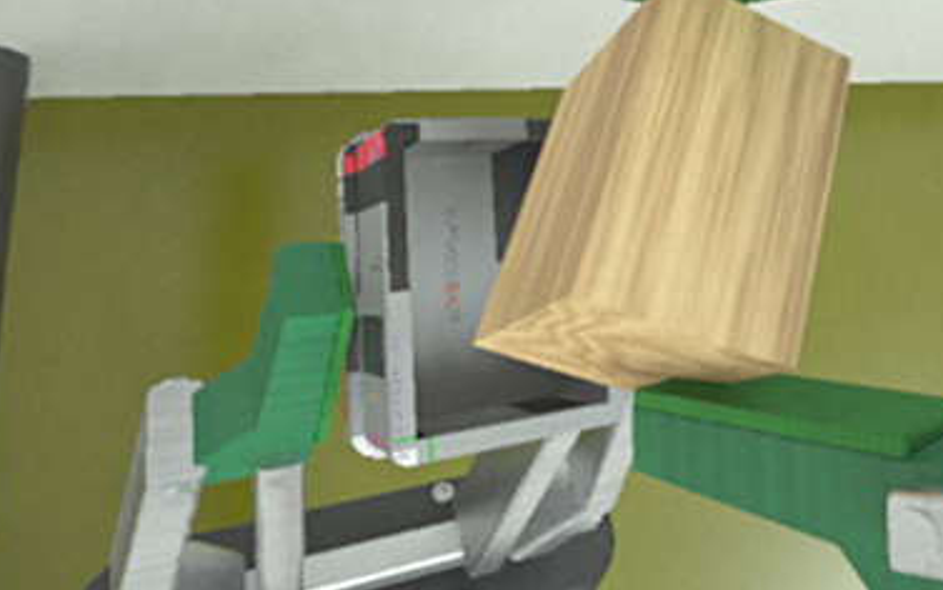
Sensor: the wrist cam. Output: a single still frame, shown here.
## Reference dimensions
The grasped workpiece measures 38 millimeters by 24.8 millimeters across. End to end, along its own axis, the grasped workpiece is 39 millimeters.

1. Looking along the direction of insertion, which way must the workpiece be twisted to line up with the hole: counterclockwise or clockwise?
counterclockwise
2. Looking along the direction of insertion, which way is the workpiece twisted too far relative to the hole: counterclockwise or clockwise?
clockwise
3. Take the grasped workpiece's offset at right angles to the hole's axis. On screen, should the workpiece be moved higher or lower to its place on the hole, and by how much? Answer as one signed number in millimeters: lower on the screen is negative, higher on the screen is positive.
-4 mm
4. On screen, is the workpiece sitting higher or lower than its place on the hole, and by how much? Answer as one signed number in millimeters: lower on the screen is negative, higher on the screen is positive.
+4 mm
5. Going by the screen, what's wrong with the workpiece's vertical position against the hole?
It's high
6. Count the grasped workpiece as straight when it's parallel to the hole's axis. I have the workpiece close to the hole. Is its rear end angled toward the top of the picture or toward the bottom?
Top
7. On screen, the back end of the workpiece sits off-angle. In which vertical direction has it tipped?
Up
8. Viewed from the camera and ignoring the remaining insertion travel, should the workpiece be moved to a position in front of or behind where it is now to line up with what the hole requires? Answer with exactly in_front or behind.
in_front
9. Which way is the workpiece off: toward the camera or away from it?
Away from the camera, 8 mm.
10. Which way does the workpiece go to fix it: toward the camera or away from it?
Toward the camera, 8 mm.
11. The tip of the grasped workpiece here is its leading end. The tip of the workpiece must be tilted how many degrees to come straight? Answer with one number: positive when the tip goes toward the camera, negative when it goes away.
+2°
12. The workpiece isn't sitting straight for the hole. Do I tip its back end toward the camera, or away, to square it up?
Away
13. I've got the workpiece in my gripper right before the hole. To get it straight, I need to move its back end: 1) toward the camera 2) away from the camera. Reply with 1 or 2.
2
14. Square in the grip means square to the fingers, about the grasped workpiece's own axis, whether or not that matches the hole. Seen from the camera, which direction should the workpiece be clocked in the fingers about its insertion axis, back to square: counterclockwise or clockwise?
counterclockwise
